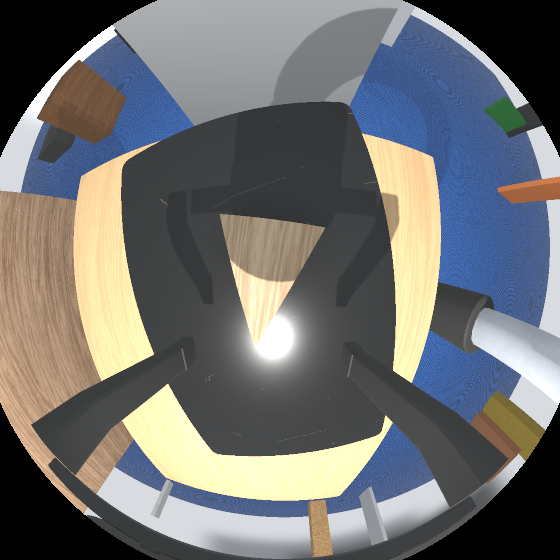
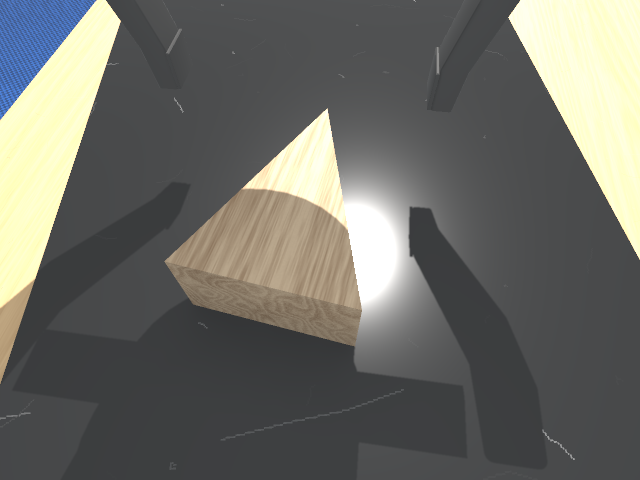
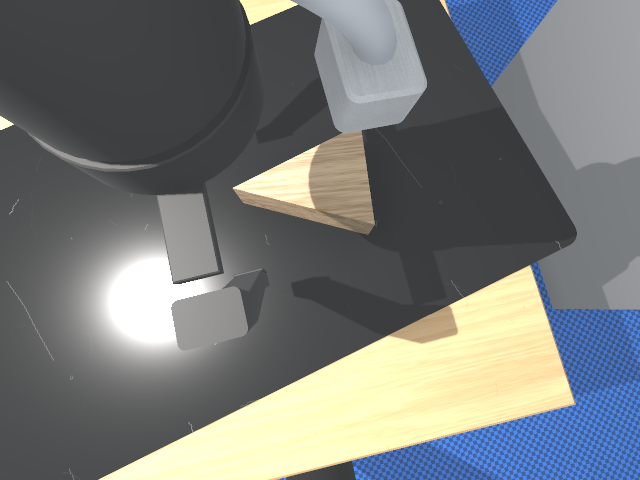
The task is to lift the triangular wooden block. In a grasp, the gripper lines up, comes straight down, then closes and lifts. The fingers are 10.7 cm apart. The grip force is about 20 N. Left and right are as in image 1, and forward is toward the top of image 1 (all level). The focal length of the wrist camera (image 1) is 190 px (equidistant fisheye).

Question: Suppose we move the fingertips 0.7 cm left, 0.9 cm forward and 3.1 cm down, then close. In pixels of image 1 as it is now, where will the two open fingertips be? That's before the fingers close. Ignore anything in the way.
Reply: (201, 321) and (325, 325)

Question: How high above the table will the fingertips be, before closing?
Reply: 2.2 cm

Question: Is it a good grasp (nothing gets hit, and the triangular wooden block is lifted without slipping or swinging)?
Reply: Yes.
